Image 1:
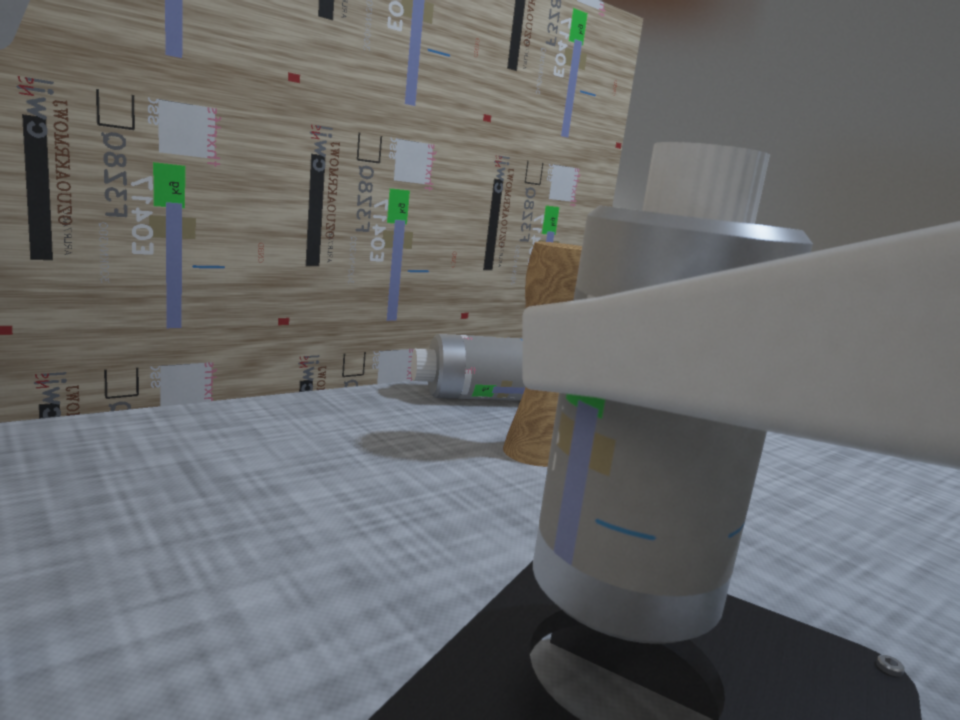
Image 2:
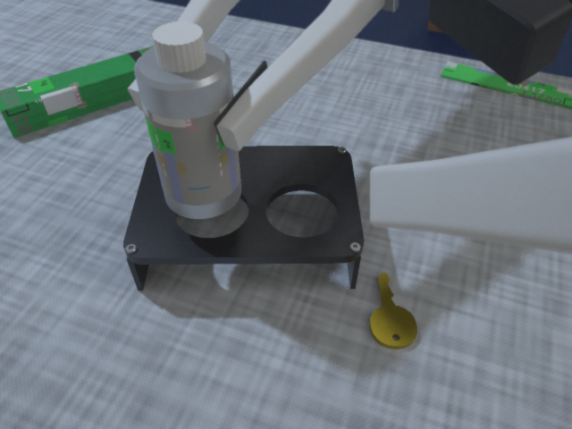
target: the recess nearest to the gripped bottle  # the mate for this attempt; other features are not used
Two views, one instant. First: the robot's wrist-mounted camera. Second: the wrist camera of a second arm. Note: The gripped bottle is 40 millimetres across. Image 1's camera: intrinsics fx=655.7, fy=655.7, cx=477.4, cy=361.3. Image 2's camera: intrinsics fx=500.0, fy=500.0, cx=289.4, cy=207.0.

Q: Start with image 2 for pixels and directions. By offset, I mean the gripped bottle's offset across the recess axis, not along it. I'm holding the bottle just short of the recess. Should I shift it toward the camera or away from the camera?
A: I should shift it away from the camera.
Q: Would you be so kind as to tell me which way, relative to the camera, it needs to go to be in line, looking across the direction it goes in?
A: Away from the camera
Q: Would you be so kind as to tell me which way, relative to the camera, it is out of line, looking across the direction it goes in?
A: Toward the camera
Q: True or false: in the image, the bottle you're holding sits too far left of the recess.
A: True
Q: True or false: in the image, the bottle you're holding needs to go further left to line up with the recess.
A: False
